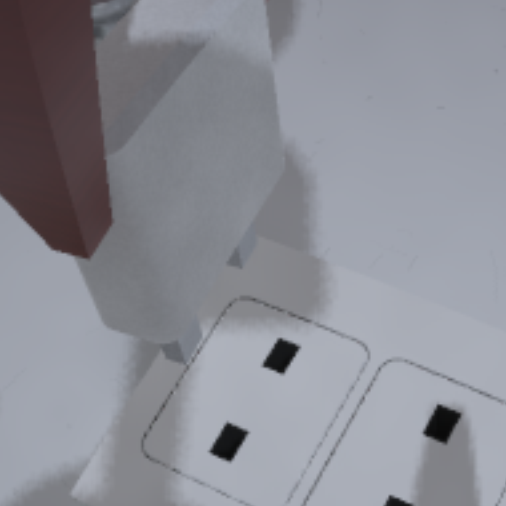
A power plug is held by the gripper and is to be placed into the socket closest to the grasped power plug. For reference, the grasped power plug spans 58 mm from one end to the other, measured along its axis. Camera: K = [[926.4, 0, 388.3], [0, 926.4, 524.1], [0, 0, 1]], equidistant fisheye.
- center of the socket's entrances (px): [255, 398]
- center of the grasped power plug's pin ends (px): [213, 300]
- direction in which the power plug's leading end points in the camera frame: [0.00, 0.40, 0.92]
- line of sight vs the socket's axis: 29°
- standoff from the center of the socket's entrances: 3.23 cm
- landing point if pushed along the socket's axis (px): [242, 386]
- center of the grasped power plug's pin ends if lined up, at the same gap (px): [228, 312]
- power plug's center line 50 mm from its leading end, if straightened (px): [148, 97]

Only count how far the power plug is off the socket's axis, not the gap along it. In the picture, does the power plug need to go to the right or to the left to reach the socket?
It needs to go to the right.

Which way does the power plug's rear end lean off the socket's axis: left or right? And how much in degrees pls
right, 2°

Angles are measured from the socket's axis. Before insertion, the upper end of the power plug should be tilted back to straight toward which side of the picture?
Left

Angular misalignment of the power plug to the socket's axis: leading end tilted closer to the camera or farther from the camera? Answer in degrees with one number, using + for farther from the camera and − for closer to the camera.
-3

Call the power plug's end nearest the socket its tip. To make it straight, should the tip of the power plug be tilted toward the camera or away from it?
The tip should be tilted 3° away from the camera.

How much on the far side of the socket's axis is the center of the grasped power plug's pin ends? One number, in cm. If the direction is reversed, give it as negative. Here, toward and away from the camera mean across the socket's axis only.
0.35

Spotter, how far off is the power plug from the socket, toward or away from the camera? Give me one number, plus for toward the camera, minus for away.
-3.5 mm

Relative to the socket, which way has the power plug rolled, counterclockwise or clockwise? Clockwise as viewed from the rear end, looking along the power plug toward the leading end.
counterclockwise
